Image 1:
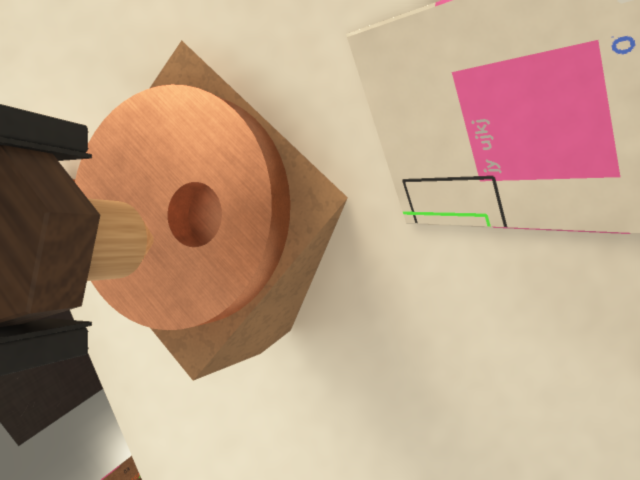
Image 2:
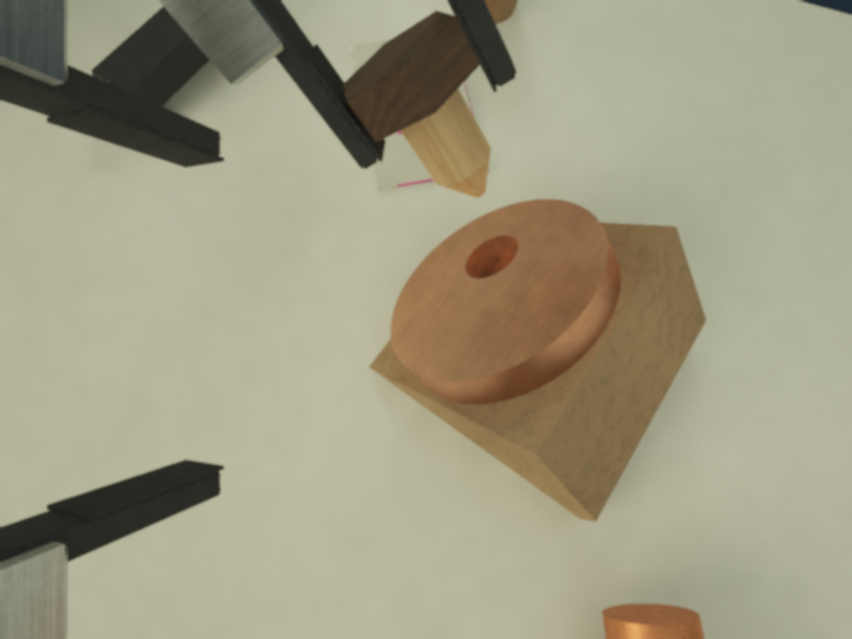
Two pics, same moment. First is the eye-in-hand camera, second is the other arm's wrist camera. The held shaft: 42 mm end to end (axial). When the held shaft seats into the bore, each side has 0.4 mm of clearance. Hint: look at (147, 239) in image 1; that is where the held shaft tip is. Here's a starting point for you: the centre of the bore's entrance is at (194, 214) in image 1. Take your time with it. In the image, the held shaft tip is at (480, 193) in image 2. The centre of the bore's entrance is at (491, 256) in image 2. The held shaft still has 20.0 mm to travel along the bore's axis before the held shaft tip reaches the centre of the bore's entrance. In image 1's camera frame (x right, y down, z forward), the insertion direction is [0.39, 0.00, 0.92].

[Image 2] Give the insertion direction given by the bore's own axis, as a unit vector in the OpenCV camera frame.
[0.53, 0.62, 0.58]
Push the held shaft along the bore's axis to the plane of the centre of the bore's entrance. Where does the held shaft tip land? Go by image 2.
(511, 244)
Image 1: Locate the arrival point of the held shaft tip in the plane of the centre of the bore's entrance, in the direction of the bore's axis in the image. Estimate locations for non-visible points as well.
(197, 239)
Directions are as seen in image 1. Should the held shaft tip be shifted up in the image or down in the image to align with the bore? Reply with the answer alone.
up
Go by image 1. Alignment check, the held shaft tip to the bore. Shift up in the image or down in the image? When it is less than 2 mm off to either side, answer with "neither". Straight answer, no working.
up
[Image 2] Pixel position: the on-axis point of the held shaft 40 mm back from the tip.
(397, 59)
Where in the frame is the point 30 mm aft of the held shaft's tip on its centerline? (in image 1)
(37, 239)
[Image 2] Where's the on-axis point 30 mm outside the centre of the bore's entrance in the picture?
(439, 179)
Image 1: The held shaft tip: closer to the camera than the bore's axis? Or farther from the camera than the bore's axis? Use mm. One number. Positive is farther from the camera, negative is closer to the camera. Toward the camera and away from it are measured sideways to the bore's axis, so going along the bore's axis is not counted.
-1.5
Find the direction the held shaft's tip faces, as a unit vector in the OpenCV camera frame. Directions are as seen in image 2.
[0.53, 0.62, 0.58]
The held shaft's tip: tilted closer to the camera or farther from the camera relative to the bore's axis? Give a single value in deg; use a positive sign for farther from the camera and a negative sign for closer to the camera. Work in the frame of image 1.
0
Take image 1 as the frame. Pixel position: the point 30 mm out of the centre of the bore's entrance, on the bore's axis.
(112, 208)
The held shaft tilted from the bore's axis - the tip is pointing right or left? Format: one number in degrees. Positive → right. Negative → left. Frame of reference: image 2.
0
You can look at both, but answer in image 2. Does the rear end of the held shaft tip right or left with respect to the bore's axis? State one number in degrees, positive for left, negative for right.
0
